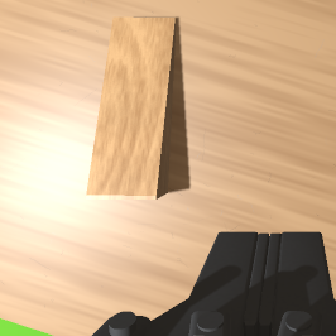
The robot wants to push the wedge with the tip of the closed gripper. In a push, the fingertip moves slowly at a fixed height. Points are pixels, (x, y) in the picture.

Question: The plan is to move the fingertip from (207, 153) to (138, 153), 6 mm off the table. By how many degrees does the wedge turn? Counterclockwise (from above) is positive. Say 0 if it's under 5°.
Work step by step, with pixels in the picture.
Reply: In the picture, it goes mostly left.
The center of mass is at (134, 126).
The push's line passes below the center of mass.
Pushing left, below the center of mass, turns it clockwise.
Answer: -30
